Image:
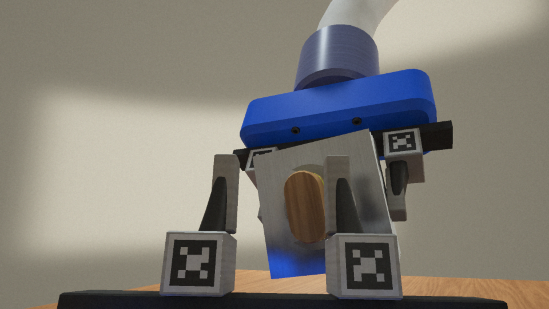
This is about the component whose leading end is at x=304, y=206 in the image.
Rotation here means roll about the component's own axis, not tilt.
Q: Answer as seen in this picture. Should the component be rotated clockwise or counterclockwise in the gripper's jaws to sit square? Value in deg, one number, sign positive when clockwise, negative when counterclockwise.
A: 6

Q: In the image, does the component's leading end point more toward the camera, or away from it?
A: Toward

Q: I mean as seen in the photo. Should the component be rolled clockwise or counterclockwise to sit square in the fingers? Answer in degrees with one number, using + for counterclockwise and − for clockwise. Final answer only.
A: -6

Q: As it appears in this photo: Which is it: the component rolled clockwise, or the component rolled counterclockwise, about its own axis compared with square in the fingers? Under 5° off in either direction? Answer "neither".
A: Counterclockwise
